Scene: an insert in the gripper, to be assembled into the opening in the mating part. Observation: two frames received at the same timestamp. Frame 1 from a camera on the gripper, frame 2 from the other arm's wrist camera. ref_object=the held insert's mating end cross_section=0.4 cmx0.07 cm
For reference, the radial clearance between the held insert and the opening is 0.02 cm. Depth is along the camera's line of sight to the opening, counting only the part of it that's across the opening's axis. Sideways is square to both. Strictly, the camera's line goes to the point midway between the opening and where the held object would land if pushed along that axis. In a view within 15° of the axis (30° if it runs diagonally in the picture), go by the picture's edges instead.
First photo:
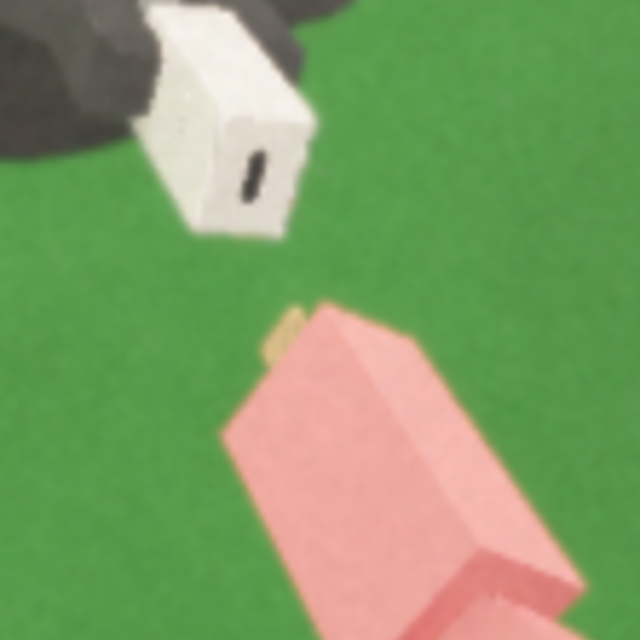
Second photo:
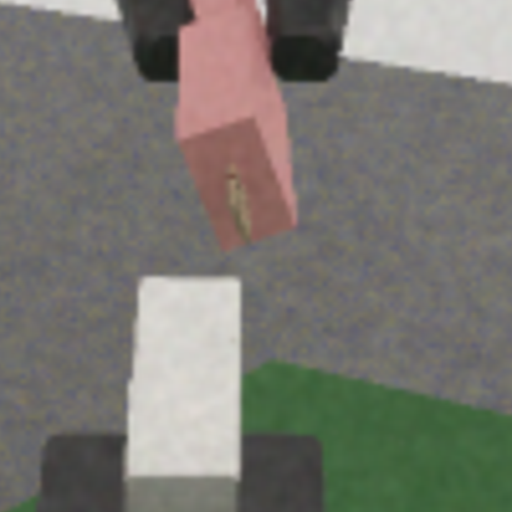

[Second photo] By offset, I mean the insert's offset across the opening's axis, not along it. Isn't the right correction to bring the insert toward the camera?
Yes
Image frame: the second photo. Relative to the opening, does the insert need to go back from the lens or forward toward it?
Forward toward the lens, 2.4 mm.
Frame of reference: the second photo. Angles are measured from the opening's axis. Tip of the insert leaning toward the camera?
Yes
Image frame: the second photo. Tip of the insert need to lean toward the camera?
No
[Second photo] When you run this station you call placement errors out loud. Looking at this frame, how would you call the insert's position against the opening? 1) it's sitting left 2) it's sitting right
2
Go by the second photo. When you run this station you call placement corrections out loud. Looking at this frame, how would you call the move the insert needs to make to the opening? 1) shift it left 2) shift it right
1
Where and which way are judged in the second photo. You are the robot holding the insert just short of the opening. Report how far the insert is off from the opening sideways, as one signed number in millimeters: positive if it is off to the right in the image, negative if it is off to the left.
+3.6 mm
